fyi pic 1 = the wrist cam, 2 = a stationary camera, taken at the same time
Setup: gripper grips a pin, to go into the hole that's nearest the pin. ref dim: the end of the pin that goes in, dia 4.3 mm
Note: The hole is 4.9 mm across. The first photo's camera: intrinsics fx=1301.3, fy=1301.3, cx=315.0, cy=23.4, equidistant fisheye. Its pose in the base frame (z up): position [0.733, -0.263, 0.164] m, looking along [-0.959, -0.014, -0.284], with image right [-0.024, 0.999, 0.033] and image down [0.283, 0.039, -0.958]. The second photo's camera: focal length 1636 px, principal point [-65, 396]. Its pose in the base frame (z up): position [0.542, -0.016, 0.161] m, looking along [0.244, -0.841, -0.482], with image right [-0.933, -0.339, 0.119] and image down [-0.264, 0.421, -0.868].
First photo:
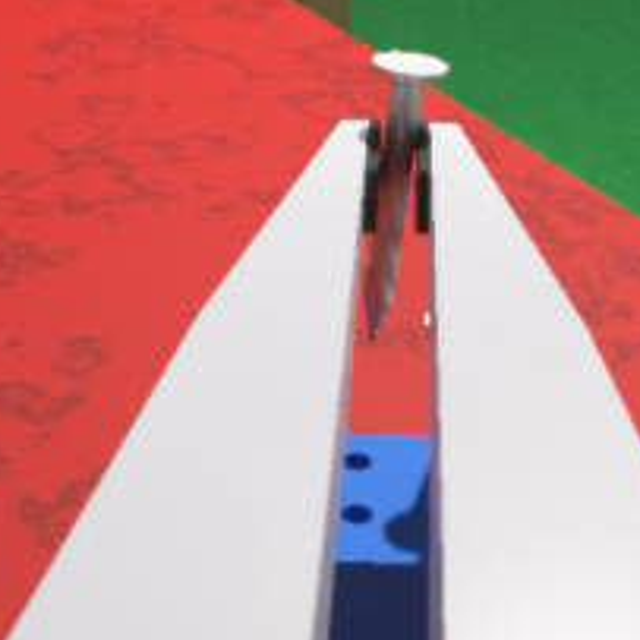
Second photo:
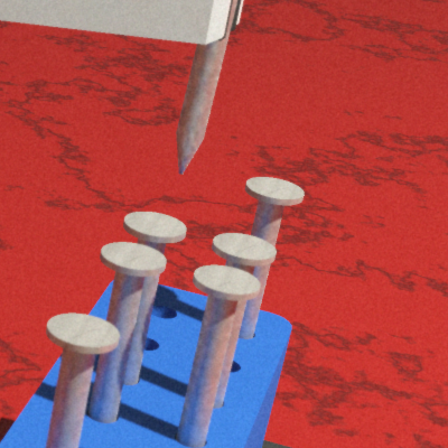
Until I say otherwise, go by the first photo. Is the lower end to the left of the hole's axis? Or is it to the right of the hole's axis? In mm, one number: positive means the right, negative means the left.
+0.6
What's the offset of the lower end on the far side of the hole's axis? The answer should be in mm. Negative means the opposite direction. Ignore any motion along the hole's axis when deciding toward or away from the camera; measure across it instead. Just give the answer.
+0.3
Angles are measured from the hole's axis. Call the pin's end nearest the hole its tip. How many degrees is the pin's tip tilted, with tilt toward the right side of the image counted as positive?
-4°
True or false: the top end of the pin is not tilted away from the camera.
False
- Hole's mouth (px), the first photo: [356, 514]
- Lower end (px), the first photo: [371, 340]
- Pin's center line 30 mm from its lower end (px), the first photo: [400, 135]
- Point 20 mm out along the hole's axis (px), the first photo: [363, 403]
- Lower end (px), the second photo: [180, 173]
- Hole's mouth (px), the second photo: [144, 343]
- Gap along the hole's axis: 30.1 mm
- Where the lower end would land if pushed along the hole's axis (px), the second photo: [145, 345]
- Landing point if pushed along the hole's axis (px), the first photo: [361, 513]
